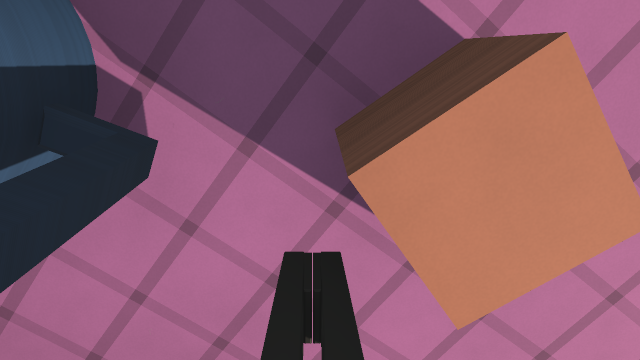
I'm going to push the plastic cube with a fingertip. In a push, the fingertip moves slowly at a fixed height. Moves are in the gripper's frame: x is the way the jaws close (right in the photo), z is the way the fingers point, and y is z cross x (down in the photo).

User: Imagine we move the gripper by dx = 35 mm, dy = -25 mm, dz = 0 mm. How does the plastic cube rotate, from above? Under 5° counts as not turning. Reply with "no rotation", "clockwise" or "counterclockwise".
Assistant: no rotation

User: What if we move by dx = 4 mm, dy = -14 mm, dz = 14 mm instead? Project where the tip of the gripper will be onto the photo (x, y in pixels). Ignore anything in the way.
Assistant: [326, 210]

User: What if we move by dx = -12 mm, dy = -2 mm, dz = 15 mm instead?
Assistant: [275, 245]
